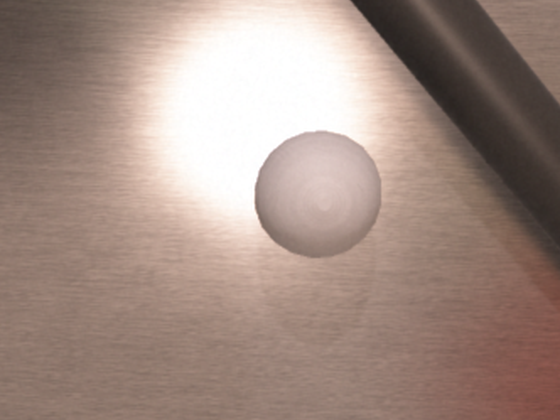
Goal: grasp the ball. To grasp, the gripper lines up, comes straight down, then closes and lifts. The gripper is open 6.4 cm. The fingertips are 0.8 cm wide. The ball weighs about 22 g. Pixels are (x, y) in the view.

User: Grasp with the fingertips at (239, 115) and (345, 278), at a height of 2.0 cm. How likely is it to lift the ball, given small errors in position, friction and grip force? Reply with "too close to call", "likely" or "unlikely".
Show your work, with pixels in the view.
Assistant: Way in: clear.
The fingers overlap it by 2.1 cm from their tips.
Width at the pads: 4.0 cm
Once gripped, the pads press on it about 10° from head-on.
Weight: about 22 g
Center of mass: (317, 194), 0.7 cm horizontally from the middle of where it's gripped
The pads can hold that.
Answer: likely
